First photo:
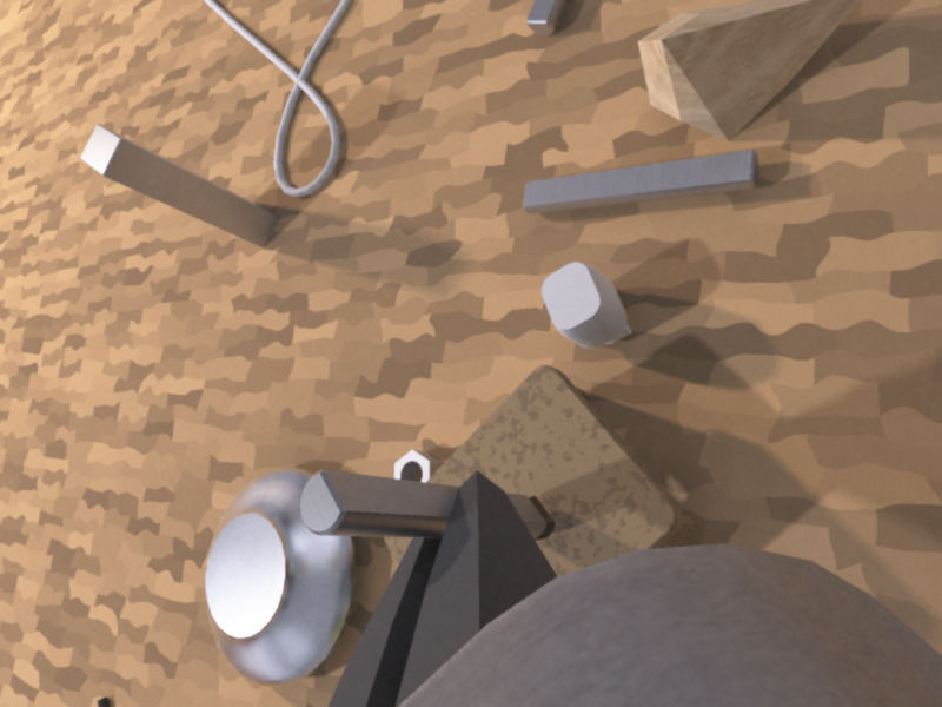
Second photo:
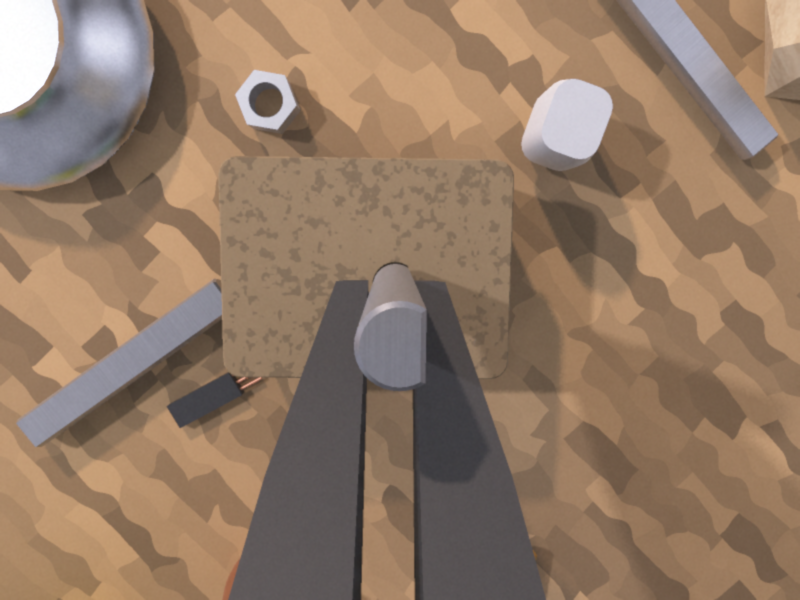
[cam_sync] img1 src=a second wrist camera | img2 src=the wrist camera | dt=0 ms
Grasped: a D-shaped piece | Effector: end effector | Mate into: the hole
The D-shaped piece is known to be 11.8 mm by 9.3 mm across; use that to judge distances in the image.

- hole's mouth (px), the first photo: [536, 517]
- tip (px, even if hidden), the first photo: [529, 517]
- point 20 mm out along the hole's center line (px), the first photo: [500, 515]
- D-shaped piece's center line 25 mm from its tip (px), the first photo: [481, 513]
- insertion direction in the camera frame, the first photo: [0.54, 0.23, 0.81]
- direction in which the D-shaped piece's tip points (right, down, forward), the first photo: [0.54, 0.23, 0.81]
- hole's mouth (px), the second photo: [395, 284]
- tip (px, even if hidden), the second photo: [395, 286]
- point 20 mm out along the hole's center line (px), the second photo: [395, 292]
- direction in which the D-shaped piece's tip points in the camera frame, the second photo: [-0.02, -0.12, 0.99]
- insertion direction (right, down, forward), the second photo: [-0.02, -0.12, 0.99]
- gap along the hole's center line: 4.5 mm
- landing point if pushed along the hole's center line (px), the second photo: [395, 284]
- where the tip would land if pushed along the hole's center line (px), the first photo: [536, 517]
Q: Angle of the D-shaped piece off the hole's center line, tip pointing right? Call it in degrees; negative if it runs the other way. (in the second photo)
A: 0
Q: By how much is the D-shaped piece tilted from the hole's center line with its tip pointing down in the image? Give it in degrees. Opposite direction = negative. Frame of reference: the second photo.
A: 0
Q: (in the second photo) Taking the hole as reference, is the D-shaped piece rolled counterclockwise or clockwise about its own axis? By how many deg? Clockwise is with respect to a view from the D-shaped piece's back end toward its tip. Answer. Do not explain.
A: 0 deg
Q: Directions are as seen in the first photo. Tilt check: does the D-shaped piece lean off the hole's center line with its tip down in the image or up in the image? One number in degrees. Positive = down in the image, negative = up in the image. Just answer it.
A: 0
